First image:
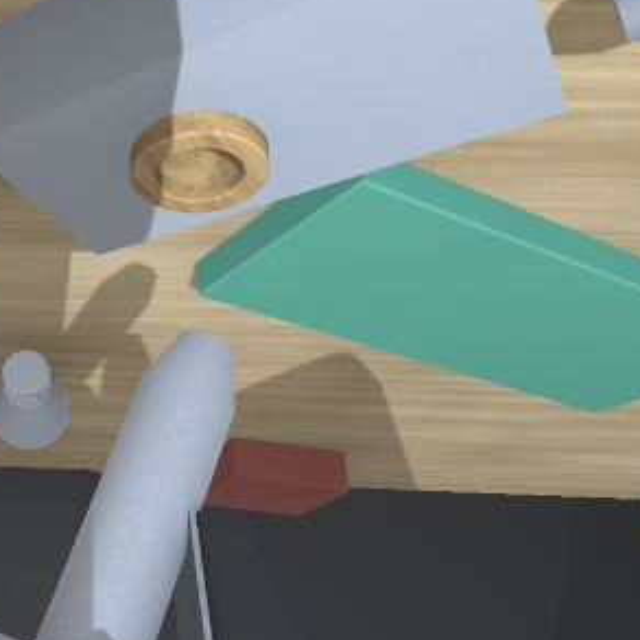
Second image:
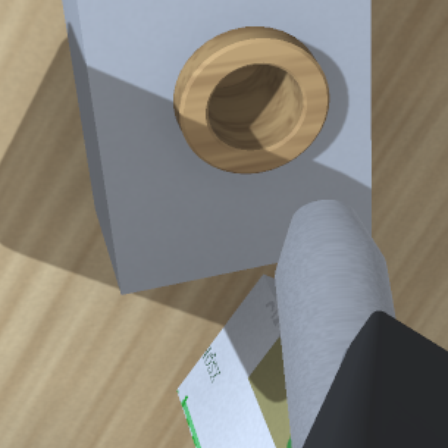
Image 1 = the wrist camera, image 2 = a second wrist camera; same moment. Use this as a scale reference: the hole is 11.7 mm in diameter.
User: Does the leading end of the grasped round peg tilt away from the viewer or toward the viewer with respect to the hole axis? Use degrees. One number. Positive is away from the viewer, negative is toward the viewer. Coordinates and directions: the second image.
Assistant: -12
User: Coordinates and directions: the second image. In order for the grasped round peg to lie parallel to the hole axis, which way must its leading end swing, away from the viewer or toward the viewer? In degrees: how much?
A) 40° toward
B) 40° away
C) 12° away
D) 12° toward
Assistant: C
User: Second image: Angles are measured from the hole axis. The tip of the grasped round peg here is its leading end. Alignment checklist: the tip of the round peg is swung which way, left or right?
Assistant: right
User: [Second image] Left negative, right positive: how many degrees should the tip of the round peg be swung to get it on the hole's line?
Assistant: -17°
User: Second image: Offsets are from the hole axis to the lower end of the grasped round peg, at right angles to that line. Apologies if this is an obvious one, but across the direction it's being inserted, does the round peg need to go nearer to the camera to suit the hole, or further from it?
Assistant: nearer
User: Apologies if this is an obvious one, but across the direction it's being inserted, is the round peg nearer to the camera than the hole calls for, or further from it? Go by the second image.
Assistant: further
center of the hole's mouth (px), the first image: (199, 176)
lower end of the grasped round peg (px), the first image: (205, 345)
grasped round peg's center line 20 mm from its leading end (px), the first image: (149, 497)
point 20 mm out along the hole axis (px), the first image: (205, 309)
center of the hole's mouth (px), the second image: (257, 109)
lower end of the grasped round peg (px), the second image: (324, 220)
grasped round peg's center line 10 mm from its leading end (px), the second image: (334, 297)
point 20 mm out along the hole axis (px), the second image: (305, 195)
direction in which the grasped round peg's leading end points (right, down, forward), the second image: [-0.19, -0.78, 0.60]
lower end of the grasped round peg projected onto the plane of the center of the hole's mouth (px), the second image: (262, 112)
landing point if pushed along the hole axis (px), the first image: (198, 180)
